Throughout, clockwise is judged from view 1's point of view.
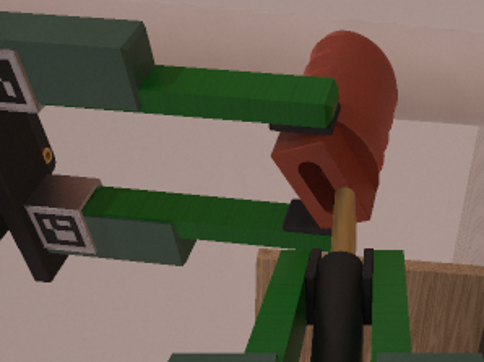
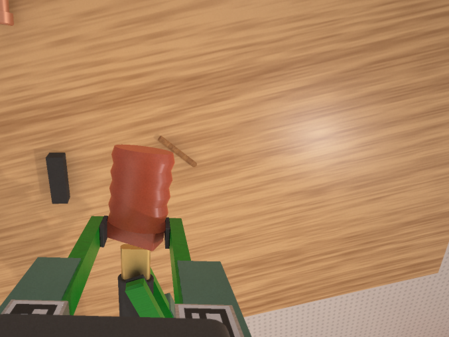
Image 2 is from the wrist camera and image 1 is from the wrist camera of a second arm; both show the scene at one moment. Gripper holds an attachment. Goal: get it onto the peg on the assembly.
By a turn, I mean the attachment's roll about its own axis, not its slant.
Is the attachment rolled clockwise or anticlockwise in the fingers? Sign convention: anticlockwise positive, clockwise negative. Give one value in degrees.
23
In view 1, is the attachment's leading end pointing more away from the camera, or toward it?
toward
